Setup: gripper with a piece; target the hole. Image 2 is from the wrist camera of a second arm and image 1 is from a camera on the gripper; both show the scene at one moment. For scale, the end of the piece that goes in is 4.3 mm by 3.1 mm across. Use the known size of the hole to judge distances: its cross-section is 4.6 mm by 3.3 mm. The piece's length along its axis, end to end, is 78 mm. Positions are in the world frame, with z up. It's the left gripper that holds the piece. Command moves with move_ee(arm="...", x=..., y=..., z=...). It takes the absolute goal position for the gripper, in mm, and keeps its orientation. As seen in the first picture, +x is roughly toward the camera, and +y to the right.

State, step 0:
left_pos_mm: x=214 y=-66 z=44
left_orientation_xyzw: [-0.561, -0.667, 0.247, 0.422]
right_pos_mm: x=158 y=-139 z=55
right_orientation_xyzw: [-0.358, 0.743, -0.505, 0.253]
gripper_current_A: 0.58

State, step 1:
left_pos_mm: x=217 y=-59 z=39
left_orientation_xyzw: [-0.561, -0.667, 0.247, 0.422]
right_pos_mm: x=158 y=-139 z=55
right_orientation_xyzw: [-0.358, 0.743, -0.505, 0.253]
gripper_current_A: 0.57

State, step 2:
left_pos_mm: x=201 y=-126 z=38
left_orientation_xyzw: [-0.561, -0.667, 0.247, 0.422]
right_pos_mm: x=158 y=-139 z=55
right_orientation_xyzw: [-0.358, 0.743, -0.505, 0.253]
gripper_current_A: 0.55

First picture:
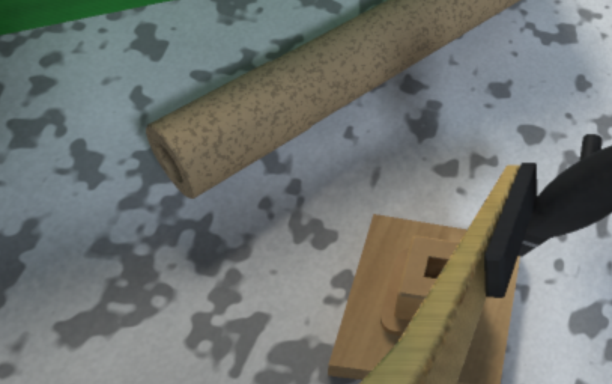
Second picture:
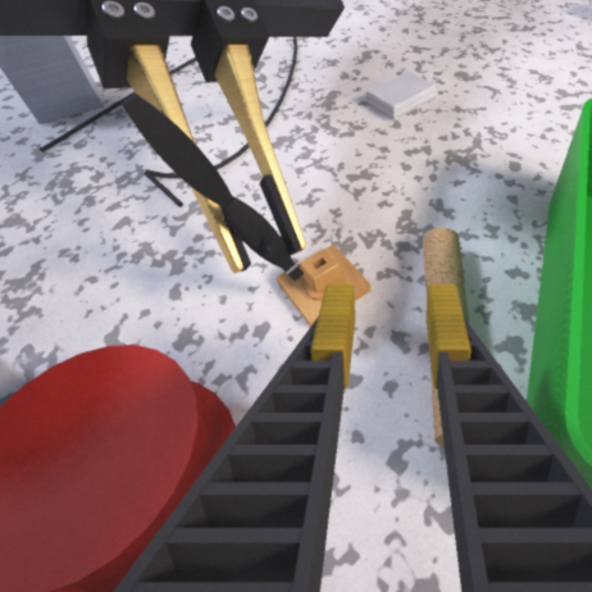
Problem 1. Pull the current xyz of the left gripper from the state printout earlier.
x=201 y=-126 z=38
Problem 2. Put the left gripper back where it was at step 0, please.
move_ee(arm="left", x=214, y=-66, z=44)
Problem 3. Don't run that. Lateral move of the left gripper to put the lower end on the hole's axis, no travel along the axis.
move_ee(arm="left", x=205, y=-136, z=38)
